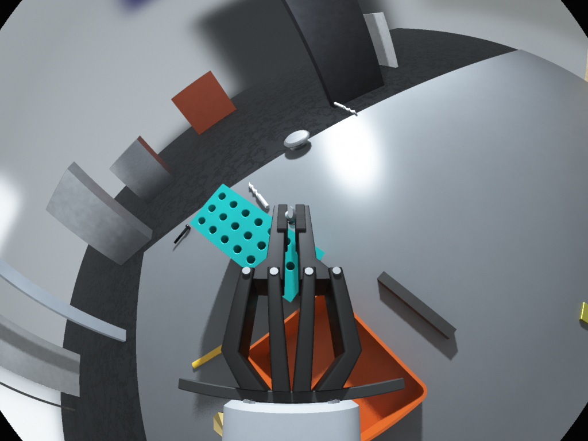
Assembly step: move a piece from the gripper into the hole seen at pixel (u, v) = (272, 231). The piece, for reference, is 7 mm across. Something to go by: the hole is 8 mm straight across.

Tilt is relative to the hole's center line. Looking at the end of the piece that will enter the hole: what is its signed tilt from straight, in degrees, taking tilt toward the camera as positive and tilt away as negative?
-13°
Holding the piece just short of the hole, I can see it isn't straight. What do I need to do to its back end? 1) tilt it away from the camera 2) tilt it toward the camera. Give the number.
1
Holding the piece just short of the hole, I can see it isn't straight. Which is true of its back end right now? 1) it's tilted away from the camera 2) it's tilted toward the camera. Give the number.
2
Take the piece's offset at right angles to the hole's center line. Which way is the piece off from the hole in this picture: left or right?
right
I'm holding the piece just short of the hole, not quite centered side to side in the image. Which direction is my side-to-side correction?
Leftward.
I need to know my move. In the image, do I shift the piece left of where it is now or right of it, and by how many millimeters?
Left of it, 20.8 mm
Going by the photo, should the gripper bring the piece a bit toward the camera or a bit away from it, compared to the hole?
A bit toward the camera, 3.0 mm.
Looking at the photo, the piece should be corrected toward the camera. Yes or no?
Yes
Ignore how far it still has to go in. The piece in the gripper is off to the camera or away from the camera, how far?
Away from the camera, 3.0 mm.
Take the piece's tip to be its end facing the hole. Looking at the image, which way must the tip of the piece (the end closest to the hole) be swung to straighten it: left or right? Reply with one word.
left
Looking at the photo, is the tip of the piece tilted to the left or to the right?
To the right.
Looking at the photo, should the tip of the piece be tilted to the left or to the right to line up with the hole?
To the left.
